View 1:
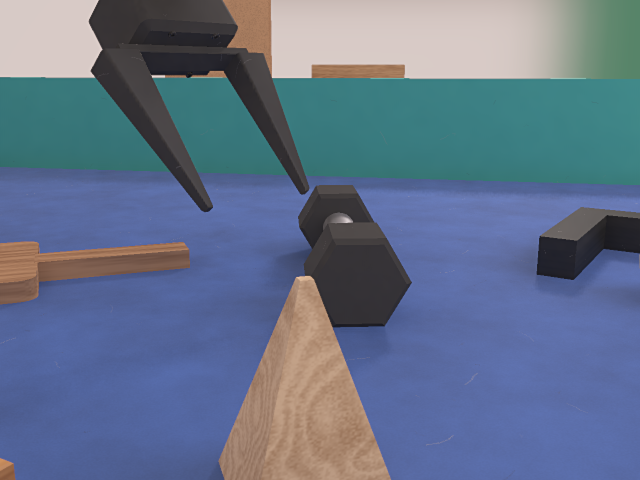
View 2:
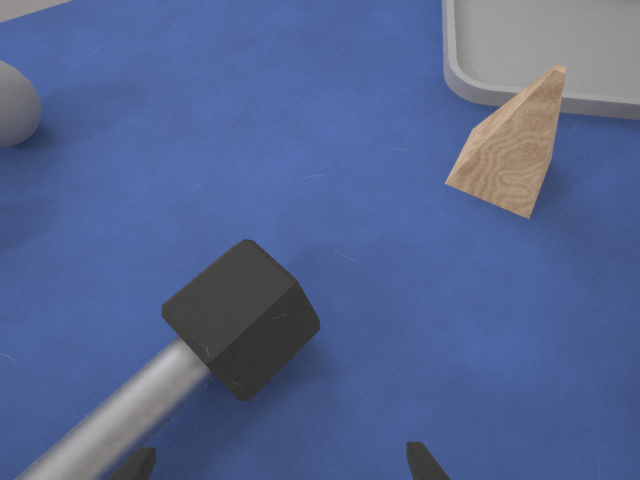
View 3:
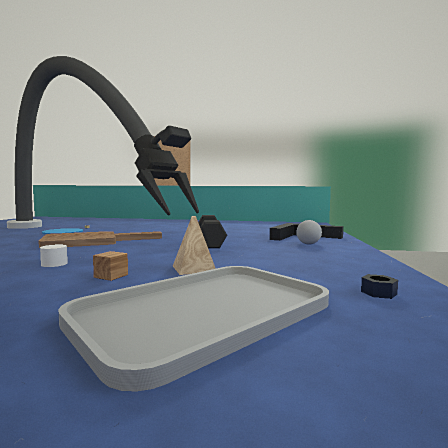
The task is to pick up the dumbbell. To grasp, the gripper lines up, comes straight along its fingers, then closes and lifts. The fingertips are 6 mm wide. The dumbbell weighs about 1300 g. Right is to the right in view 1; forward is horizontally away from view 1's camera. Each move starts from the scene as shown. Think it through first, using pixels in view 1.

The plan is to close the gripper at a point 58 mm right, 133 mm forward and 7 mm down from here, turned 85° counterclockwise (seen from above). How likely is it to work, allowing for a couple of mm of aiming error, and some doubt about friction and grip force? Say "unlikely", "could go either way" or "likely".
Open fingertips: (315, 174) and (382, 185)
Their height above the table: 59 mm
Way in: clear.
Between the pads: nothing. They close 6 mm short of it.
Answer: unlikely

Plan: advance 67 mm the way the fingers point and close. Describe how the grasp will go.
Open fingertips: (265, 311) and (353, 281)
Their height above the table: 14 mm
Way in: a finger hits the dumbbell at (336, 246).
Answer: A finger hits the dumbbell on the way in.
